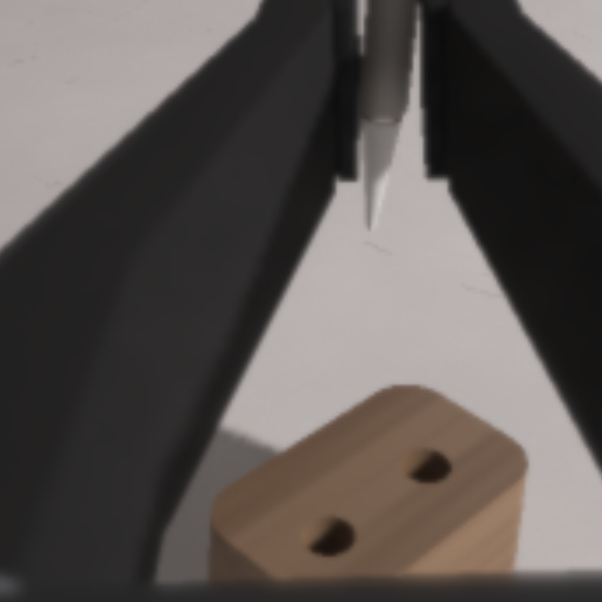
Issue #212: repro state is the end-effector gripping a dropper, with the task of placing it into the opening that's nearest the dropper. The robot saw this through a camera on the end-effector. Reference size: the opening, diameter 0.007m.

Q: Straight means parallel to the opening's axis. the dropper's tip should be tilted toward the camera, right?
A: yes

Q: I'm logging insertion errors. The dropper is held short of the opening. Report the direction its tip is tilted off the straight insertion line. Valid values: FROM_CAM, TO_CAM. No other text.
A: FROM_CAM

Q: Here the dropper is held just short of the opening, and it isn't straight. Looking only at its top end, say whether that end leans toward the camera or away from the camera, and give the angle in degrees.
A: Toward the camera, 3°

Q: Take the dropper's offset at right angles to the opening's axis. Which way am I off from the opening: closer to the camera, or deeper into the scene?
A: Deeper into the scene.

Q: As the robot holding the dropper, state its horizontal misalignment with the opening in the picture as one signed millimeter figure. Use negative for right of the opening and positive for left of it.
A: -2.5 mm

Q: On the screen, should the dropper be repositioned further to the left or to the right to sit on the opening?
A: It should be repositioned further to the left.
